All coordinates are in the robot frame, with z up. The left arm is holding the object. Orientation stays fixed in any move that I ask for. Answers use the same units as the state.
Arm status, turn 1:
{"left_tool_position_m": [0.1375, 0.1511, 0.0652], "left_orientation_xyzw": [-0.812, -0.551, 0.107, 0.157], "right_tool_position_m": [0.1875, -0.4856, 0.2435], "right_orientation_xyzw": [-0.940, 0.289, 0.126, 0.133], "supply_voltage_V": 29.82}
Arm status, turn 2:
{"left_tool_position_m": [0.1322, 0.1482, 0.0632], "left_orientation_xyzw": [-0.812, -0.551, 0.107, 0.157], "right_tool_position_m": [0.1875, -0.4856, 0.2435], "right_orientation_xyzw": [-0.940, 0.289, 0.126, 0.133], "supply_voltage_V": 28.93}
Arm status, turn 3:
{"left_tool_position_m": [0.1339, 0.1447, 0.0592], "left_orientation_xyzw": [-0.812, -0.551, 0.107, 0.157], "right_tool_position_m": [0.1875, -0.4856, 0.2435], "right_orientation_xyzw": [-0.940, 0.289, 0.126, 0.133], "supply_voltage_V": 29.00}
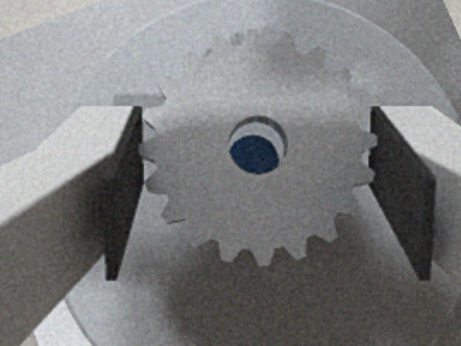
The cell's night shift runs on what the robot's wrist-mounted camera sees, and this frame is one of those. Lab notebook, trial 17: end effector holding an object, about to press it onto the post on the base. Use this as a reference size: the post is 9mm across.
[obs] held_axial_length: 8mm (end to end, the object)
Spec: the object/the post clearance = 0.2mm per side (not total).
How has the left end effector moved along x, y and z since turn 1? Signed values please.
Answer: [-0.0036, -0.0064, -0.0060]
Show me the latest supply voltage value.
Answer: 29.00 V
